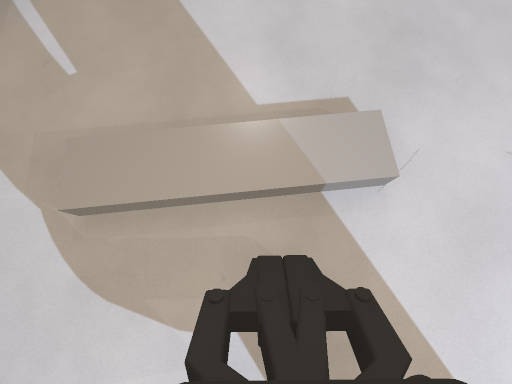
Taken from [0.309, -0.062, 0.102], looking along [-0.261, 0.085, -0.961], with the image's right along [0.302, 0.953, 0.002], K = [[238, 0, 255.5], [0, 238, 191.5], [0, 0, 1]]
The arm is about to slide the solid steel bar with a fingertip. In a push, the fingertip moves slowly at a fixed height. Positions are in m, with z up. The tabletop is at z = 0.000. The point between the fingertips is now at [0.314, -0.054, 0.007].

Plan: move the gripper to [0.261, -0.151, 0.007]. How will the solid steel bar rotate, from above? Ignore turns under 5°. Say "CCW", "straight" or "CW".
straight
